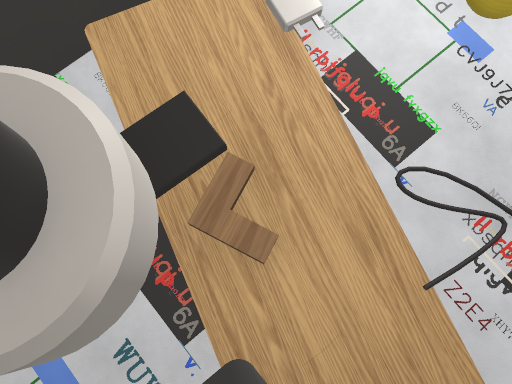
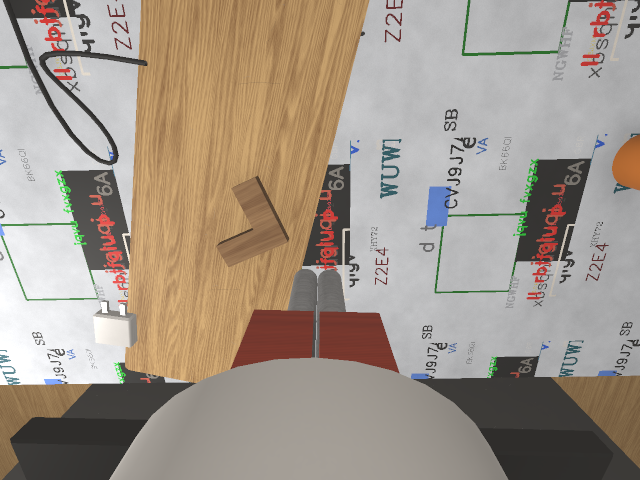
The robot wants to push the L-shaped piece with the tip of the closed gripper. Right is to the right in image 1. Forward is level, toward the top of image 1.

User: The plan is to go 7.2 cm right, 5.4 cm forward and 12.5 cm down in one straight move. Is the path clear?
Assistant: Yes
